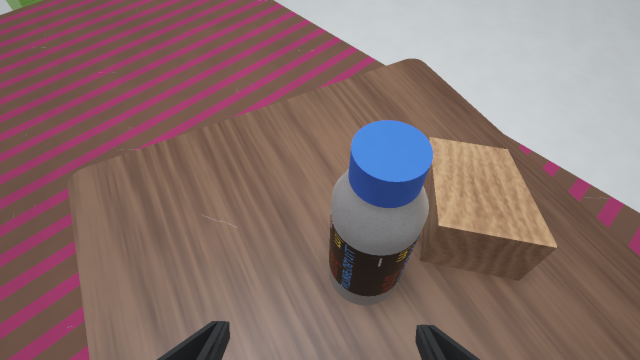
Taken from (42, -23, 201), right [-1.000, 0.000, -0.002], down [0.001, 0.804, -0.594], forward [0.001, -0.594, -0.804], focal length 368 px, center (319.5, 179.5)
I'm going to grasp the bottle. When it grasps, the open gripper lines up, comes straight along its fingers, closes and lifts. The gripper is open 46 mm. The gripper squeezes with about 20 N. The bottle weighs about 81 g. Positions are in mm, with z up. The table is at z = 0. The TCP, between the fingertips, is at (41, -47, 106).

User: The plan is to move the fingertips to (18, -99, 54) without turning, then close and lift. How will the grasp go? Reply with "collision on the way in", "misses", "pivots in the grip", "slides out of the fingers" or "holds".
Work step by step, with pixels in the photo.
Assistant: Open fingertips: (322, 239) and (425, 240)
Their height above the table: 54 mm
Way in: clear.
The fingers overlap it by 18 mm from their tips.
Width at the pads: 36 mm
Once gripped, the pads press on it about 25° from head-on.
Weight: about 81 g
Center of mass: (372, 231)
The pads can hold that.
Answer: holds
